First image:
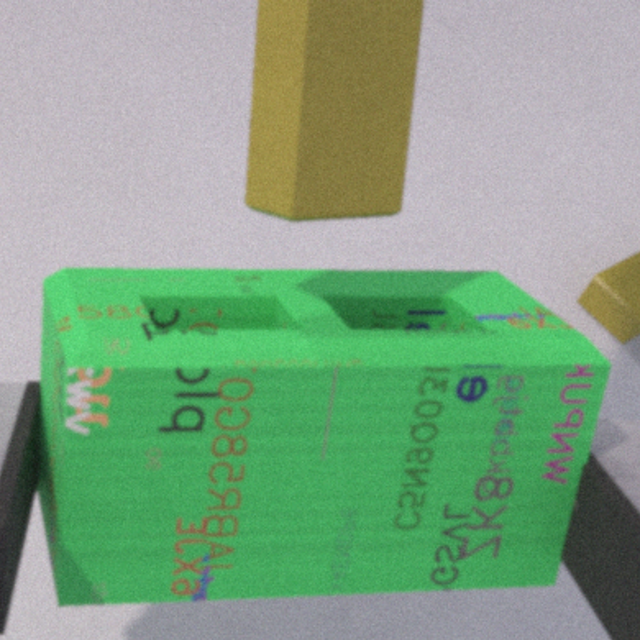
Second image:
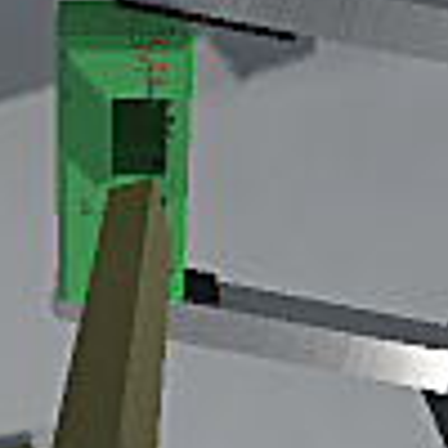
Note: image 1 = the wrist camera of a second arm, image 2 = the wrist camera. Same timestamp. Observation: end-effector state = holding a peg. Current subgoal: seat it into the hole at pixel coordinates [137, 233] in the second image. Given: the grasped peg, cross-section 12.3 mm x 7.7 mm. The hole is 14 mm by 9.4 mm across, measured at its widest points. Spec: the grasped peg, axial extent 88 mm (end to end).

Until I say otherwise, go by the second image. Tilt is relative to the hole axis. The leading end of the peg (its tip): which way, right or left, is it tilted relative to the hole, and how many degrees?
Right, 7°

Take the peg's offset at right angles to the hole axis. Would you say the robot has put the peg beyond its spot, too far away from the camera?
No

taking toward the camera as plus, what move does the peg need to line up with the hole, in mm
-8.7 mm

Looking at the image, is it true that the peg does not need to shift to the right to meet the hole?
Yes

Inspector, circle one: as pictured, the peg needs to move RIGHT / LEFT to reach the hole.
Left

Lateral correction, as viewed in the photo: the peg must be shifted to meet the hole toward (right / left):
Left

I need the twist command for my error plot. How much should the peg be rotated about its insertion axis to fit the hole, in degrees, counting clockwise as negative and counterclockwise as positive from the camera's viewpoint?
-18°

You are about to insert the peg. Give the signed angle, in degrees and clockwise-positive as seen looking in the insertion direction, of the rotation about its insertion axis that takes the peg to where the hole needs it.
+18°
